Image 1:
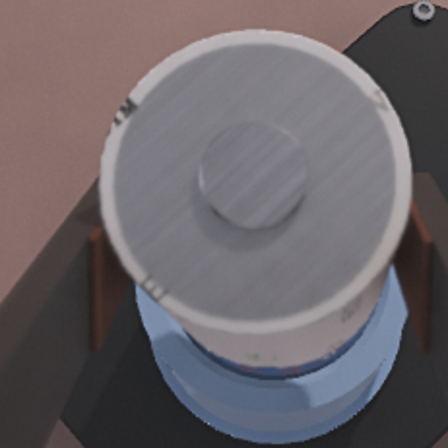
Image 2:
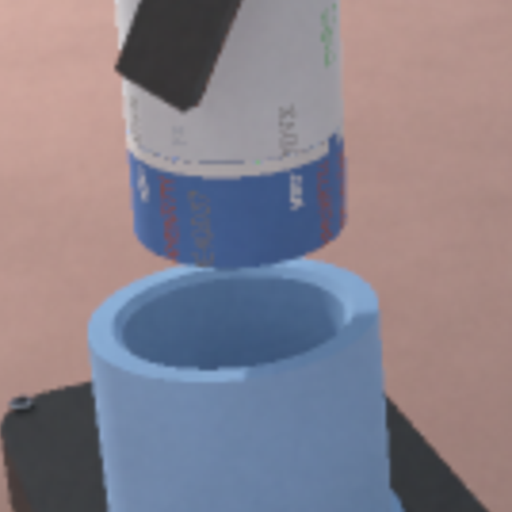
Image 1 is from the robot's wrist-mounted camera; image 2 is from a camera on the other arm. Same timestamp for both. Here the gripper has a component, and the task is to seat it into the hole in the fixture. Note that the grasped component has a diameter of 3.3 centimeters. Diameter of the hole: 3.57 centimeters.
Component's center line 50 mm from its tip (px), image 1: (260, 198)
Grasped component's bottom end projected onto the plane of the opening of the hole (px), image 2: (249, 314)
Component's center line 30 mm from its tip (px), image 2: (230, 41)
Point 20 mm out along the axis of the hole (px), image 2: (223, 197)
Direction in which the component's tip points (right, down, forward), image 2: [0.00, 0.92, 0.39]
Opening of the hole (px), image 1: (274, 270)
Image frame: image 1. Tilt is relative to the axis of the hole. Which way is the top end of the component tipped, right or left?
It's tipped left.
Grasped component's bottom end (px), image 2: (241, 222)
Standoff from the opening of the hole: 15.9 mm
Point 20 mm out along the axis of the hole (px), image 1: (273, 243)
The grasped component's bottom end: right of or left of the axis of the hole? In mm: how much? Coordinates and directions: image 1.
Right, 0.5 mm
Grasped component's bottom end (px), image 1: (276, 266)
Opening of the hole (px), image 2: (233, 314)
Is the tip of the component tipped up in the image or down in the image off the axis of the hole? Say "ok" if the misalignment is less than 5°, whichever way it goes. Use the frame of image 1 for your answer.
ok
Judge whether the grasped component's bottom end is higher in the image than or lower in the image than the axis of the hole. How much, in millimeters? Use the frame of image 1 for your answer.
Lower, 2.5 mm
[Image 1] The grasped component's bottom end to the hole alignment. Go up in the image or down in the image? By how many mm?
Up, 2.5 mm
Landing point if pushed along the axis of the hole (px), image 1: (277, 285)
